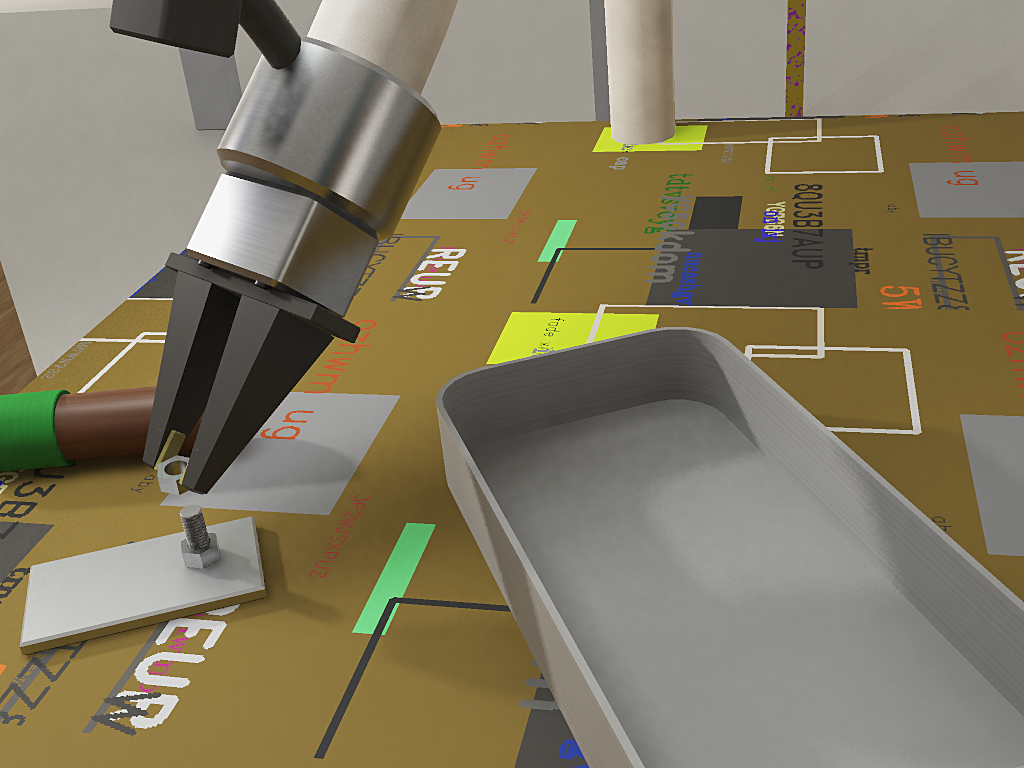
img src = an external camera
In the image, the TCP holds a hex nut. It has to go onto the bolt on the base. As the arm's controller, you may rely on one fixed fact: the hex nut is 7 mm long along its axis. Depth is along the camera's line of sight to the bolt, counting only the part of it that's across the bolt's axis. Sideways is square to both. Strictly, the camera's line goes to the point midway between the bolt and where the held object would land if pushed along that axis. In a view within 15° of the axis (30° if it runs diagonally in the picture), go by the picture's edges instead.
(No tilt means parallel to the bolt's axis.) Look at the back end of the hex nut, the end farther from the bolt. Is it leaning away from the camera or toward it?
Toward it
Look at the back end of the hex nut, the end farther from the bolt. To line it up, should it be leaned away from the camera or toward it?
Away
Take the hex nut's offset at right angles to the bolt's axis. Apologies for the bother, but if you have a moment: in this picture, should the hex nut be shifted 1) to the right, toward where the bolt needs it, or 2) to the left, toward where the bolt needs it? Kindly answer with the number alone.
1
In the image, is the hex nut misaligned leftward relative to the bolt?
Yes
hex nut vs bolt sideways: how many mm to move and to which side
1.0 mm, right
